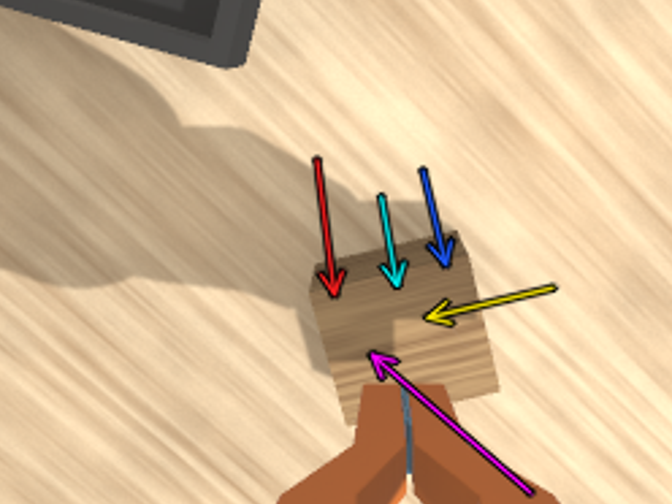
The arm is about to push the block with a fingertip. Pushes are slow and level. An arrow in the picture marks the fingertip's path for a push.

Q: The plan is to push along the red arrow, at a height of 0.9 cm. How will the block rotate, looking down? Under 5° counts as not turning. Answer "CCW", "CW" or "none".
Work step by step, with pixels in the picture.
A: The push goes from (317, 159) to (334, 294).
In the picture, it goes mostly down.
The center of mass is at (403, 324).
The push's line passes left of the center of mass.
Pushing down, left of the center of mass, turns it counterclockwise.
Answer: CCW
